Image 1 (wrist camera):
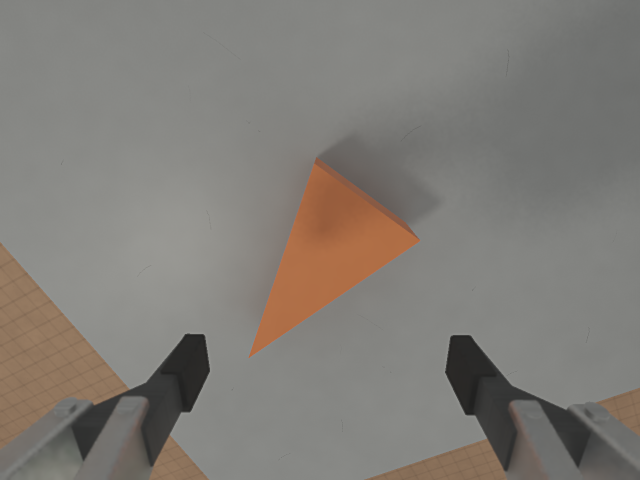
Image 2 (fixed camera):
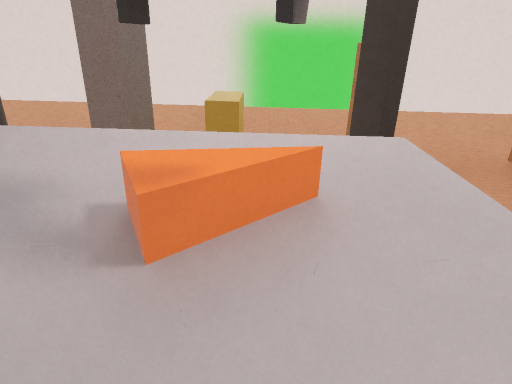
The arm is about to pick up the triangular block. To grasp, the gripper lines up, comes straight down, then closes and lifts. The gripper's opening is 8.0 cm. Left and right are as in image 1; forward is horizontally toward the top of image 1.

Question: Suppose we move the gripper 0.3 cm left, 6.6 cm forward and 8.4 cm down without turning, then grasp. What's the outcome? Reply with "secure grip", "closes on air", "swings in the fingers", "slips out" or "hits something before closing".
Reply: closes on air

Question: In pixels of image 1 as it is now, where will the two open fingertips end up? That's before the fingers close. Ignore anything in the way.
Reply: (245, 139) and (400, 138)
